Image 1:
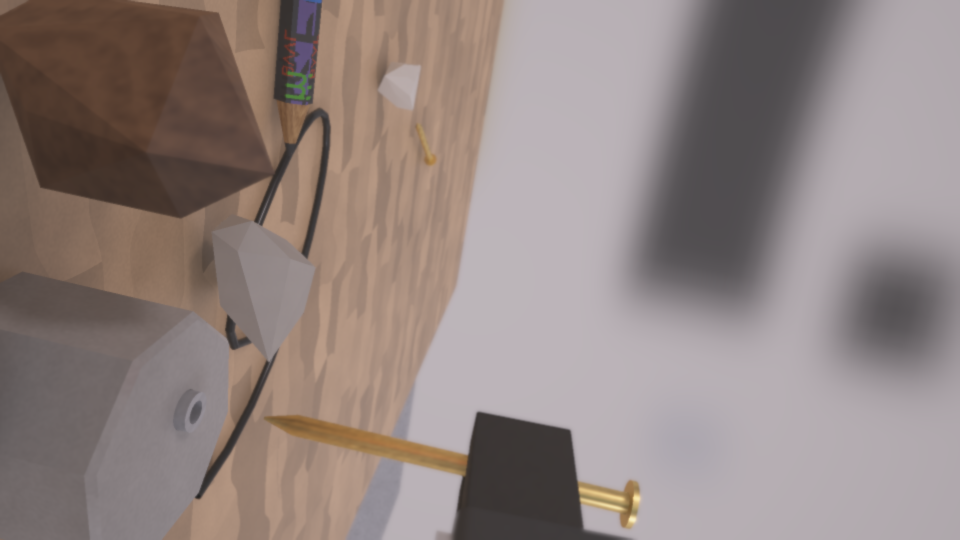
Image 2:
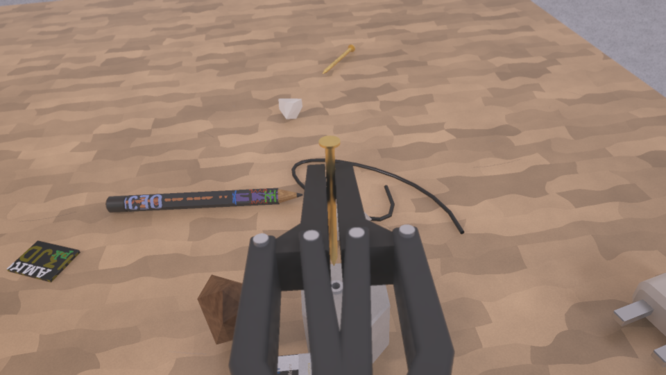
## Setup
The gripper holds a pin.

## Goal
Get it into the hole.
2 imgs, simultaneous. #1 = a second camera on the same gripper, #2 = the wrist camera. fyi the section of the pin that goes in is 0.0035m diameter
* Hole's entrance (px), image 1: (195, 412)
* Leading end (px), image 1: (264, 417)
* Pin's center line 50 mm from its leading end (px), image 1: (558, 487)
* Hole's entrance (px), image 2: (336, 285)
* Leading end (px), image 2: (333, 265)
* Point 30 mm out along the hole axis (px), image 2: (332, 237)
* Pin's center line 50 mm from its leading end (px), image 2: (330, 169)
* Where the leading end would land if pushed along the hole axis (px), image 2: (335, 281)
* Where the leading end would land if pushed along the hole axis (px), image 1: (203, 403)

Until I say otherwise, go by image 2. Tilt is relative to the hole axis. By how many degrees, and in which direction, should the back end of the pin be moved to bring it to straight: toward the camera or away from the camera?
3°, toward the camera

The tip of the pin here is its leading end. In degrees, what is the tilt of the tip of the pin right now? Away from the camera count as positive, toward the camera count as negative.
-3°

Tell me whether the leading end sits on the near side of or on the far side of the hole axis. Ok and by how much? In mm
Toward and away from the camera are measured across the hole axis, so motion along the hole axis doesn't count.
Far side, 2.5 mm

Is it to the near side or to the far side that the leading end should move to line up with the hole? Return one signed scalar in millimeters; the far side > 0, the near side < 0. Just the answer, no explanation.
-2.5

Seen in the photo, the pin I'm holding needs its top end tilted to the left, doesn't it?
Yes

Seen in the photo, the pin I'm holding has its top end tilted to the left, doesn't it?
No
